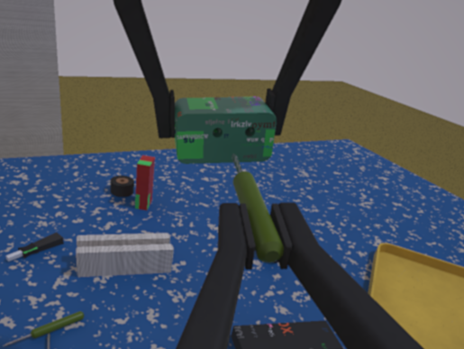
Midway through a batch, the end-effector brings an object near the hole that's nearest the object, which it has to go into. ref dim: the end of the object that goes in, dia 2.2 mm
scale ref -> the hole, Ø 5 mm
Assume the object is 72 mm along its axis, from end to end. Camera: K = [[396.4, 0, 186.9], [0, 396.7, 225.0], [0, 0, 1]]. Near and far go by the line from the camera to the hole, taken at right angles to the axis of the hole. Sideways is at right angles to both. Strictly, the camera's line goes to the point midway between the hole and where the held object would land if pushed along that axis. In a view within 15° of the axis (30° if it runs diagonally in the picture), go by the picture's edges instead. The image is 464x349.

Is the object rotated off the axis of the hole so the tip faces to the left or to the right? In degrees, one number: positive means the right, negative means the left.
0.8

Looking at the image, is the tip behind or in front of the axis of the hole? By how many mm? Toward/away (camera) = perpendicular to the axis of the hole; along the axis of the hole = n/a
3 mm behind

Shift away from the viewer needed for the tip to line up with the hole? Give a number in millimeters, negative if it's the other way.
-3

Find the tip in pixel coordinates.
(232, 153)

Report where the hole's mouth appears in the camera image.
(217, 132)

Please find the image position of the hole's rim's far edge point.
(219, 137)

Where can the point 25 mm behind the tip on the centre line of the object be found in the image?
(243, 180)

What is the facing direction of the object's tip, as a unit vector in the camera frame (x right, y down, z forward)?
[-0.07, -0.57, 0.82]

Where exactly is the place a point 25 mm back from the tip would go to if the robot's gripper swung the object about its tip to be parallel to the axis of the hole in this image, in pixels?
(243, 179)

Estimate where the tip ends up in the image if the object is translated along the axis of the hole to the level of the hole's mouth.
(225, 135)

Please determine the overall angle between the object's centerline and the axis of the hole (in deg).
1.5
